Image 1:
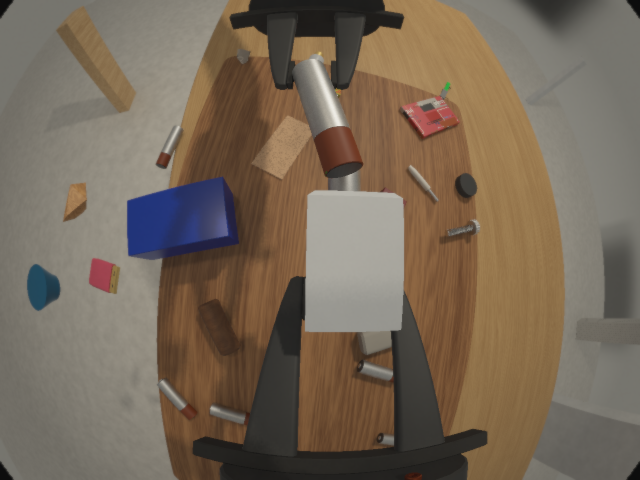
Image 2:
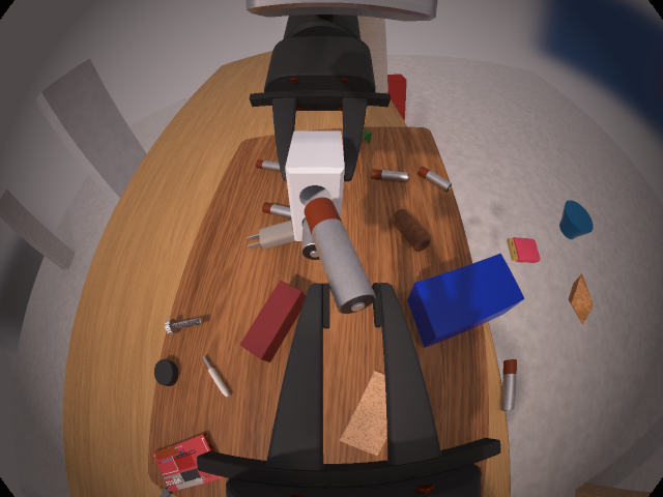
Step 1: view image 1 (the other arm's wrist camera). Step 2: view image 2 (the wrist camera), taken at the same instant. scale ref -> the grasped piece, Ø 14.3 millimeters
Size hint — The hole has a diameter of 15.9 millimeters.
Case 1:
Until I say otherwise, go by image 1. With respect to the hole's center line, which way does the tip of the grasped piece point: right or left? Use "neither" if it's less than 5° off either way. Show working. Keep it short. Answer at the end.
Tip at (344, 170)
50 mm back along its center line: (308, 70)
If it were straight, that would be at (341, 68)
The difference has a component of 33.4 px left
At about 2.33 px/mm, that's 33.4 / 2.33 = 14.3 mm
Its rear end leans asin(14.3 / 50) = 17° that way, so its tip points right
So: right
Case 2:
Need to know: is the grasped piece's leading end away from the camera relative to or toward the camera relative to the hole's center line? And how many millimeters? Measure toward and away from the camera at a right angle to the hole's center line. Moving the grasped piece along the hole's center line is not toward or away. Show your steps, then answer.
Image 1: tip at (344, 170), hole at (349, 203)
Image 2: tip at (318, 208), hole at (315, 197)
Let g be the gap along the axis, d the offset away from image 1's camera, and s the offset to the right in image 1
s ≈ -1.8 mm
In image 1 it looks 11.3 mm out along the axis: 0.97 g - 0.23 d = 11.3
In image 2 it looks 5.0 mm out along the axis: 0.67 g + 0.75 d - 0.04 s = 5.0
Solving: g = 10.9 mm, d = -3.2 mm
So: toward, 3.2 mm
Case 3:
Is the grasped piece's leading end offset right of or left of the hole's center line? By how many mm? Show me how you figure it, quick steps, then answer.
Tip at (344, 170), hole at (349, 203)
Gap along the axis ≈ 10.9 mm
Pushed straight in, it lands at (344, 200)
Its miss has a component of 5.2 px left
Scale that way ≈ 2.89 px/mm
Offset = 5.2 / 2.89 = 1.8 mm
So: left, 1.8 mm
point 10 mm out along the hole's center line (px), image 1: (349, 176)
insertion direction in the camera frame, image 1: [-0.02, 1.00, -0.08]
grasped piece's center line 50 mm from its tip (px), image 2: (357, 305)
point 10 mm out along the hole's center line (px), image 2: (314, 211)
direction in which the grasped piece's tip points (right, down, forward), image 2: [-0.30, -0.76, 0.57]
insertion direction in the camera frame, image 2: [-0.01, -0.80, 0.60]
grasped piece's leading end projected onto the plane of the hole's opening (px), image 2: (319, 193)
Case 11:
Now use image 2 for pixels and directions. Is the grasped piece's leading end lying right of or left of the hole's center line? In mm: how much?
right, 2.0 mm
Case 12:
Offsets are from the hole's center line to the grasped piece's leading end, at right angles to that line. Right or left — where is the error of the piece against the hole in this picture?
Right
